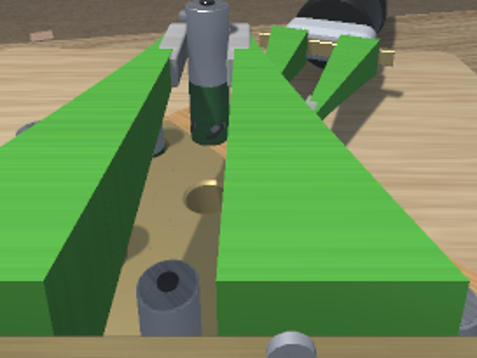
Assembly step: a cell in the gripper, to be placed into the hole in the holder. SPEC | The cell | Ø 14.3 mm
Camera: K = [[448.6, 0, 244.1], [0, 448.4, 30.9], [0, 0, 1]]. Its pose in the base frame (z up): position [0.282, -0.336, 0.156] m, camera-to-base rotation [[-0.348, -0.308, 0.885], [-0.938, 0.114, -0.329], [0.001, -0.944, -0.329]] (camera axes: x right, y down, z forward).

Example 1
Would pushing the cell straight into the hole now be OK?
Not yet. Shift the cell 2 mm left and 3 mm closer to the camera. Then push it straight in.
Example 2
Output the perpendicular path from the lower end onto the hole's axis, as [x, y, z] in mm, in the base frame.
[-2.1, 2.4, 0.0]
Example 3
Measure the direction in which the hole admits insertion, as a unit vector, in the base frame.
[0.00, 0.00, -1.00]
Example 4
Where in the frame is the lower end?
(210, 135)
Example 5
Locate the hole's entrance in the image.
(207, 196)
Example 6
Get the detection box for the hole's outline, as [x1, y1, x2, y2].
[185, 182, 229, 211]
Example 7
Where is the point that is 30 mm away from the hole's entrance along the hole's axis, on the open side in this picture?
(205, 127)
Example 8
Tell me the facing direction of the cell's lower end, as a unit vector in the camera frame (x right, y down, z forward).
[0.00, 0.94, 0.33]
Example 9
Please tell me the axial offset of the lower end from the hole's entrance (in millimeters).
25 mm
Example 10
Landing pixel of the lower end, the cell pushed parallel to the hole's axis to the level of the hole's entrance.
(212, 191)
